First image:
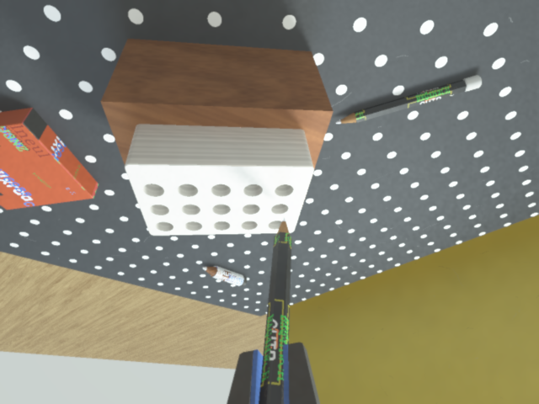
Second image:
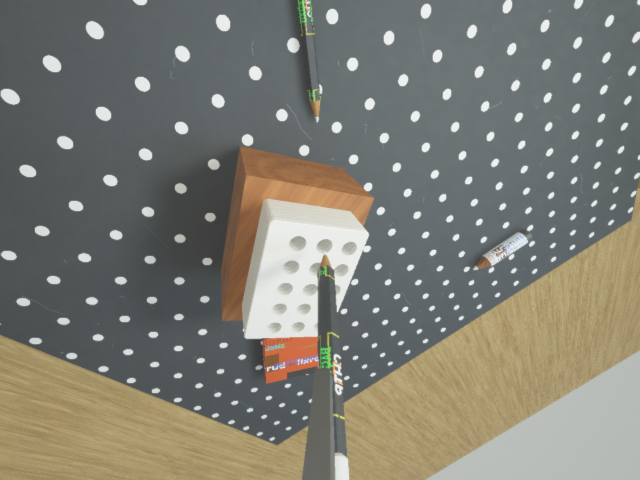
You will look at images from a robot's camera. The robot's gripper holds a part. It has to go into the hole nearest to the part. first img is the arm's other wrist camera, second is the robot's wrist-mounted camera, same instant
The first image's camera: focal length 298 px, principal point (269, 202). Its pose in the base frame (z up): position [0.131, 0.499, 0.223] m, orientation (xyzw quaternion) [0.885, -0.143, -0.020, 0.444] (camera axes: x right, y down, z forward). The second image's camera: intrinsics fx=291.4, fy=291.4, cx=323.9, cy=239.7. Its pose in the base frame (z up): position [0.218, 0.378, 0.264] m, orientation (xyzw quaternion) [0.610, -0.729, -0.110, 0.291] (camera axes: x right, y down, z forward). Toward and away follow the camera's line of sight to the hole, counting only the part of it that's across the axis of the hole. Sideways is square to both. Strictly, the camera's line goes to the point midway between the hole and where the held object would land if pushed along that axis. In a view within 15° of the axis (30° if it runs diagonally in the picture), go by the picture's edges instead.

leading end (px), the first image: (284, 218)
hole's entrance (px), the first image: (279, 209)
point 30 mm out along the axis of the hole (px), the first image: (285, 249)
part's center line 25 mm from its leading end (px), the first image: (282, 247)
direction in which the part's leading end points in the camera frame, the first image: [0.08, -0.62, 0.78]
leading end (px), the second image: (324, 251)
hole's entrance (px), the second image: (324, 246)
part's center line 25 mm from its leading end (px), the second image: (326, 280)
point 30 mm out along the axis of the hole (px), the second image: (339, 273)
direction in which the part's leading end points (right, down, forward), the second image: [-0.02, -0.64, 0.77]
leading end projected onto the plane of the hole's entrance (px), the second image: (320, 244)
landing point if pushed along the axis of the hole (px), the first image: (282, 206)
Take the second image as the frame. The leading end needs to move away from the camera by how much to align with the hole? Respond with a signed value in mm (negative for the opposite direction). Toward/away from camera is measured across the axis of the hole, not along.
+3.0
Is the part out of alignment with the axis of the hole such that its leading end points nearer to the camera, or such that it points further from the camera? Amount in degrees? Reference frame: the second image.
0.4° nearer
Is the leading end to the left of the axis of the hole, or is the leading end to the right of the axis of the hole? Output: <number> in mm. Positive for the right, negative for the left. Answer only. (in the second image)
-1.5
